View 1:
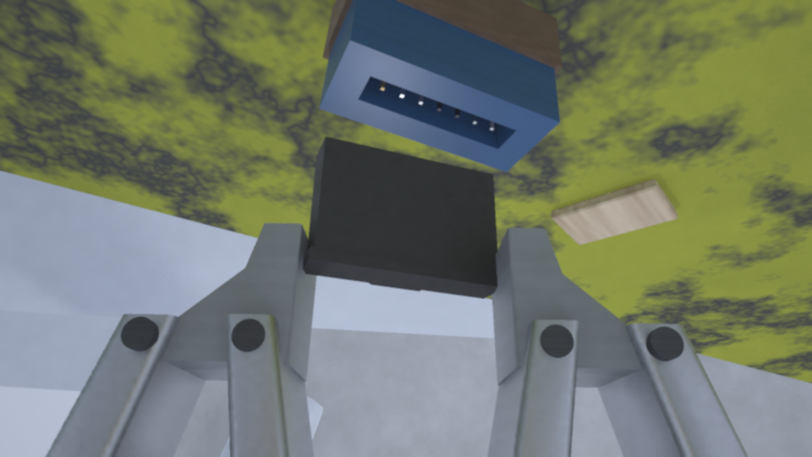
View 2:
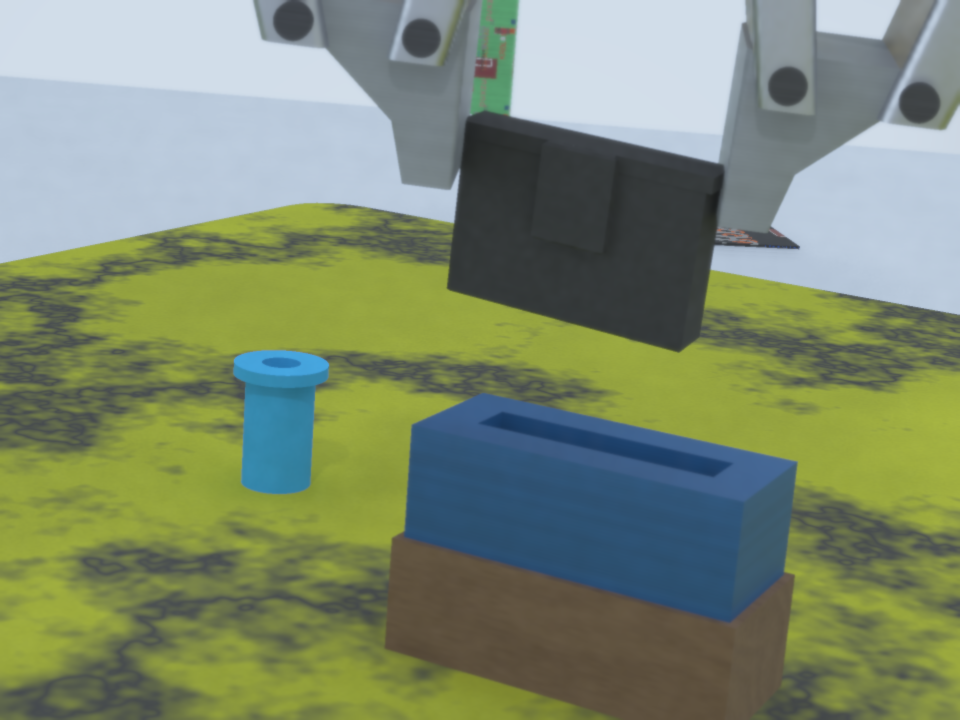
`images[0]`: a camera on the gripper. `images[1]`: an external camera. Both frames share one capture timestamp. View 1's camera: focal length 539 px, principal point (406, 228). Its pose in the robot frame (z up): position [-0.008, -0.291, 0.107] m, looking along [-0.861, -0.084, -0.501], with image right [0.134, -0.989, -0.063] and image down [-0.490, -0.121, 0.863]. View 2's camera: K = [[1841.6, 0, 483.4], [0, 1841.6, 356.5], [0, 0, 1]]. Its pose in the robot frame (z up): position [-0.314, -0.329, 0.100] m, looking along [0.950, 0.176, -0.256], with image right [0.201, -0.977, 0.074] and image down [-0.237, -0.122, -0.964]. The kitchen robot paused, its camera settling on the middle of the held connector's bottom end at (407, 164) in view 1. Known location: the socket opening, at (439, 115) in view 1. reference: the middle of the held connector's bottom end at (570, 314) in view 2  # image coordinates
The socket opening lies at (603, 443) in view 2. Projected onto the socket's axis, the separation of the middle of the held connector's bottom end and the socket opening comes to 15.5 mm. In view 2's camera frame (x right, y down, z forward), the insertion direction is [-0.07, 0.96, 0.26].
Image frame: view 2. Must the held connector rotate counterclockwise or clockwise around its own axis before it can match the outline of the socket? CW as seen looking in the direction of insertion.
clockwise
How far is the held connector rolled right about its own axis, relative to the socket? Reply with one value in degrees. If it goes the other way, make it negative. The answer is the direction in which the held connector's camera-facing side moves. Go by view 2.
2.3
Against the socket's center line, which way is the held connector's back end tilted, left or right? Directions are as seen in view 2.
right
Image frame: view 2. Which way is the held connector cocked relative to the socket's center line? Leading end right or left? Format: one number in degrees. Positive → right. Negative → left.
-2.7
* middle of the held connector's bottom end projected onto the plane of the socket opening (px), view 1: (411, 101)
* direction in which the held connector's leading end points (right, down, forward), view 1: [0.02, -0.91, 0.41]
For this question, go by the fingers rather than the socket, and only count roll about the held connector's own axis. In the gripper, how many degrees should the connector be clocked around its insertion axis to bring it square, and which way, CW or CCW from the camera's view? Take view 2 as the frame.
21.1° CCW
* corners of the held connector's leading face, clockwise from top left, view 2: (446, 290), (469, 278), (698, 339), (680, 354)
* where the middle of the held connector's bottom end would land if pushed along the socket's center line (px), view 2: (560, 430)
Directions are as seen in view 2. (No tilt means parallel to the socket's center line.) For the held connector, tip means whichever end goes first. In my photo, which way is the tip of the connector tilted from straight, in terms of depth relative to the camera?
Away from the camera
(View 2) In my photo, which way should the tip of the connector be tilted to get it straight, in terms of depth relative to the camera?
Toward the camera
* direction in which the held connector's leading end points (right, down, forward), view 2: [-0.11, 0.93, 0.36]
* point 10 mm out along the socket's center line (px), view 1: (437, 154)
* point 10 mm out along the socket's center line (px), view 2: (610, 367)
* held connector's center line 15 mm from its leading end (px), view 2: (586, 201)
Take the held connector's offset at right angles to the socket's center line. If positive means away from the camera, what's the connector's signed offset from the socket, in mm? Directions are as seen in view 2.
+3.5 mm
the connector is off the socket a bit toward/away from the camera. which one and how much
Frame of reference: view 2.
away, 3.5 mm
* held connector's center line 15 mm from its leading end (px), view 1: (405, 239)
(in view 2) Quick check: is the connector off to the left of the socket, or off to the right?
It's off to the left.
